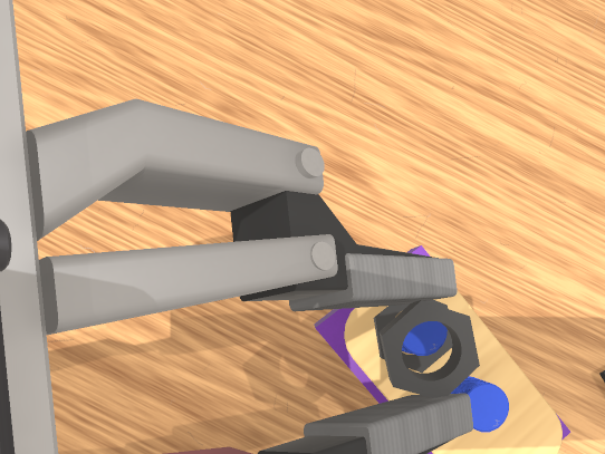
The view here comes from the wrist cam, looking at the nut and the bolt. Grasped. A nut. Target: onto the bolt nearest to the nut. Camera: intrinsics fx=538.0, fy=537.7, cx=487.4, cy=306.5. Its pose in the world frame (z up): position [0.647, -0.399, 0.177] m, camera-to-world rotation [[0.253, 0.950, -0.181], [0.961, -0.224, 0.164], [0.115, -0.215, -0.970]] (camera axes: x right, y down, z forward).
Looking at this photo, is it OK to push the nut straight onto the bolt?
Not yet. Tilt the nut's back end 6° up in the image, pivoting on its leading end. Move the nut 3.5 mm up in the image. Then slide it straight on.

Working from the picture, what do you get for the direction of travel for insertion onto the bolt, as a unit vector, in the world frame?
[-0.19, -0.09, -0.98]

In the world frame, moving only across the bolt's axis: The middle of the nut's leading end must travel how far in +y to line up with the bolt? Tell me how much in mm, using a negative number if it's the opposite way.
0.5

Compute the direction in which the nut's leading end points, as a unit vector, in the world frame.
[-0.28, -0.08, -0.96]

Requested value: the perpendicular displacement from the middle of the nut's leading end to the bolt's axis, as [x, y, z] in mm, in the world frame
[-3.4, 0.5, 0.6]

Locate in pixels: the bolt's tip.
(423, 330)

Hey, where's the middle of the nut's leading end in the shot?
(425, 345)

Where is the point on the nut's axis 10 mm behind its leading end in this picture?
(431, 350)

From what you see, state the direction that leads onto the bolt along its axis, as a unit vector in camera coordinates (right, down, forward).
[-0.25, 0.06, 0.97]

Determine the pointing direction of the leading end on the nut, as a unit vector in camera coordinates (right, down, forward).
[-0.26, -0.04, 0.97]

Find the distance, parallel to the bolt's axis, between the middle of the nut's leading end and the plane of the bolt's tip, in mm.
Can't tell exactly when looking along the axis: roughly 0 to 7 mm. A side view would settle it.

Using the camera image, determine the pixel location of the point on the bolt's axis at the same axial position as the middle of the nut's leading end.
(424, 330)

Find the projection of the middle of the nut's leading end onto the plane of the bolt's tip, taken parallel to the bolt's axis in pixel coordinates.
(424, 345)

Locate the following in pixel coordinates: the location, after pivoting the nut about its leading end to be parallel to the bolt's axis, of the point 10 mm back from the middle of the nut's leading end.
(431, 346)
